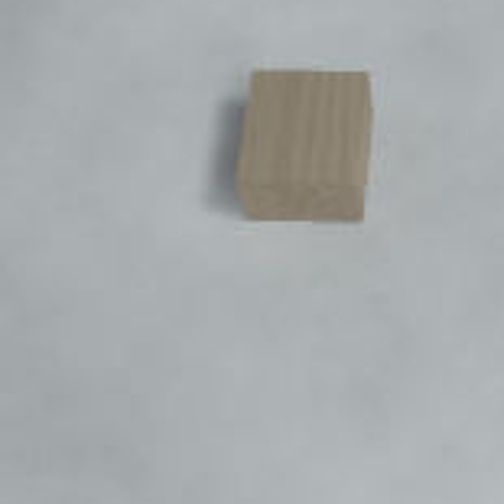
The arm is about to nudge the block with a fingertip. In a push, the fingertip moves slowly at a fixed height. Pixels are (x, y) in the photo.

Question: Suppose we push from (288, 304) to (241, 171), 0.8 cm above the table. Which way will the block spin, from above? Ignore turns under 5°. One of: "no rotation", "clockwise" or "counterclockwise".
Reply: clockwise
